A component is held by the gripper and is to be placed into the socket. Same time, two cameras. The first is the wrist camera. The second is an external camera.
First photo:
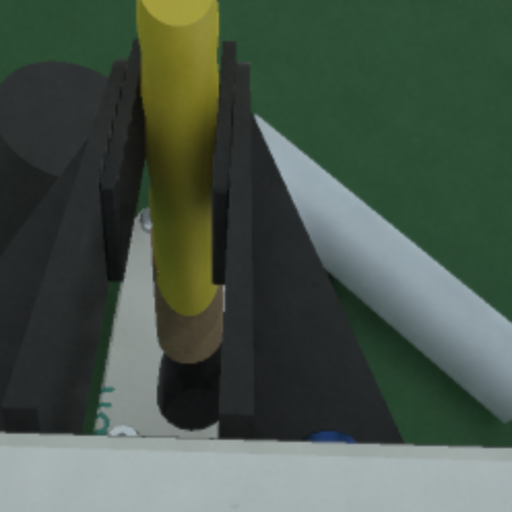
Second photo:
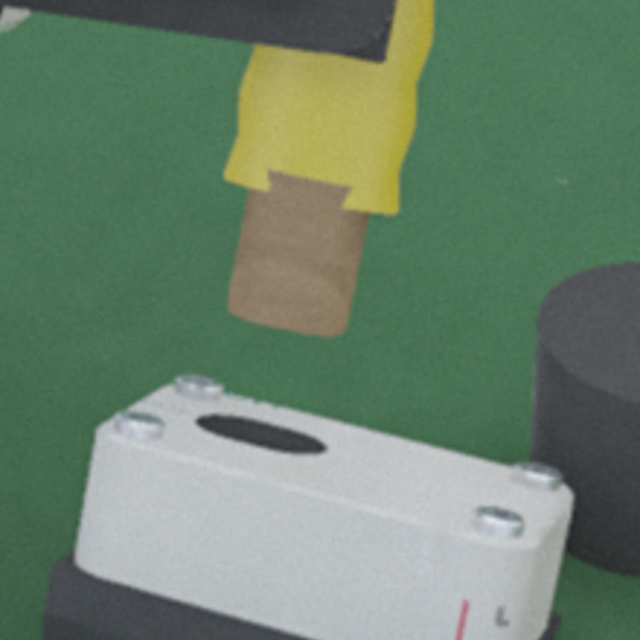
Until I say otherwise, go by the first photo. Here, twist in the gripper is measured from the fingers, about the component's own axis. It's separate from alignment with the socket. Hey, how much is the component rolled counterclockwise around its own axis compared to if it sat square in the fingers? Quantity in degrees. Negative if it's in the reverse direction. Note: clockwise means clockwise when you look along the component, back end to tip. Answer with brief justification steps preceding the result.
Across its tip, its midline runs from (158, 325) to (220, 318)
Square in the fingers, that would run from (158, 320) to (220, 322)
So it's rolled about 9° counterclockwise
Final answer: 9
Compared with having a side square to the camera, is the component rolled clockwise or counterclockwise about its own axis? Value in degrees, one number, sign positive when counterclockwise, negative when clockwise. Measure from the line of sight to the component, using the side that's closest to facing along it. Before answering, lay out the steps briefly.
Across its tip, its midline runs from (158, 325) to (220, 318)
Square to the camera, that would run from (158, 324) to (220, 318)
So it's rolled about 2° counterclockwise
Final answer: 2
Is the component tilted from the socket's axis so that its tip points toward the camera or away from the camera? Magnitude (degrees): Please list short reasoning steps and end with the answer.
If it were straight, the component would be seen about 36° from end-on
It's seen about 36° from end-on
Its back end leans 36 - 36 = 0°
Final answer: 0°
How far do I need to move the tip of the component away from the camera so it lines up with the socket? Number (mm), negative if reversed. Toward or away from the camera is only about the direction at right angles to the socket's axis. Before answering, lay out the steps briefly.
The first photo: tip at (189, 321), socket at (195, 379)
The second photo: tip at (285, 320), socket at (260, 434)
Let g be the gap along the axis, d the offset away from the first photo's camera, and s the offset to the right in the first photo
s ≈ -0.9 mm
In the first photo it looks 9.0 mm out along the axis: 0.54 g + 0.84 d = 9.0
In the second photo it looks 16.0 mm out along the axis: 0.97 g - 0.04 d - 0.26 s = 16.0
Solving: g = 16.3 mm, d = 0.3 mm
Final answer: -0.3
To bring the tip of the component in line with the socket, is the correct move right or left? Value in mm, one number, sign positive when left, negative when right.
-0.9
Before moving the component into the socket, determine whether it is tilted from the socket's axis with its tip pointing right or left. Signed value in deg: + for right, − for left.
1
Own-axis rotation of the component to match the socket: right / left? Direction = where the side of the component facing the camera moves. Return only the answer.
Left
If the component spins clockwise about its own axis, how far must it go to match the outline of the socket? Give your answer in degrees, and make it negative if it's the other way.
9
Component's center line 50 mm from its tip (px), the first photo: (180, 102)
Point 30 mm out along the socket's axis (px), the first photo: (193, 270)
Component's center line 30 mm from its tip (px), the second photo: (326, 107)
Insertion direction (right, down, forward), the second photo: [-0.16, 0.97, 0.18]
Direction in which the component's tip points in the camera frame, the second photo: [-0.17, 0.97, 0.17]
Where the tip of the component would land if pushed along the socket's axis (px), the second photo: (264, 433)
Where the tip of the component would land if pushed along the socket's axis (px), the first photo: (190, 378)
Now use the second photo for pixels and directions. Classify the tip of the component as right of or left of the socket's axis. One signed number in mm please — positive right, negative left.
0.4
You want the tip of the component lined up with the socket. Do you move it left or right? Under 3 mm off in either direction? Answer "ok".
ok
